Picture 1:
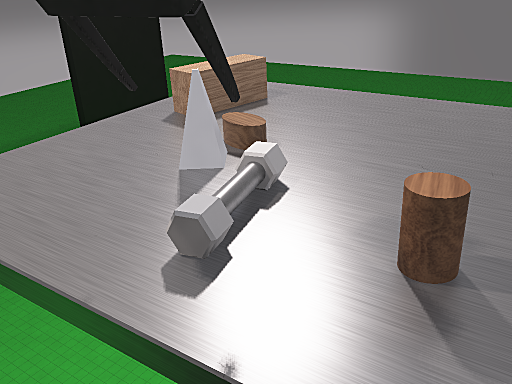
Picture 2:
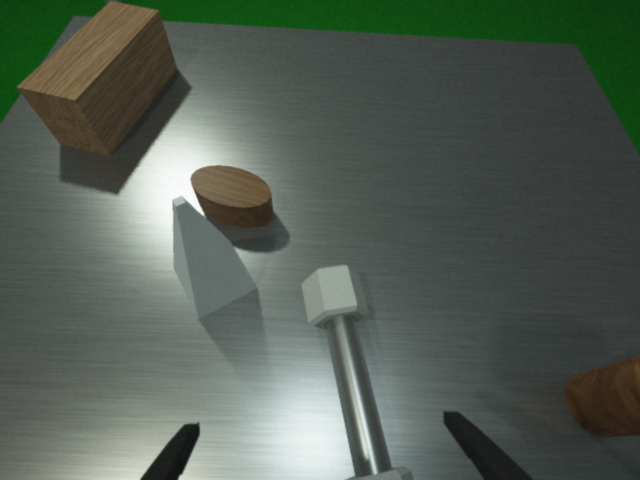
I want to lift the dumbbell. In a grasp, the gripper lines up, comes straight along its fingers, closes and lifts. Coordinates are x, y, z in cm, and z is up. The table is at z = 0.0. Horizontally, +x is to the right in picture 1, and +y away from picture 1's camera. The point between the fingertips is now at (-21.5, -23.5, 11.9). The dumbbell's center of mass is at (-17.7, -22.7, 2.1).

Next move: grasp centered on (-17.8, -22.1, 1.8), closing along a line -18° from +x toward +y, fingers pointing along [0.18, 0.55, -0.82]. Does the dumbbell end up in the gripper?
Yes.
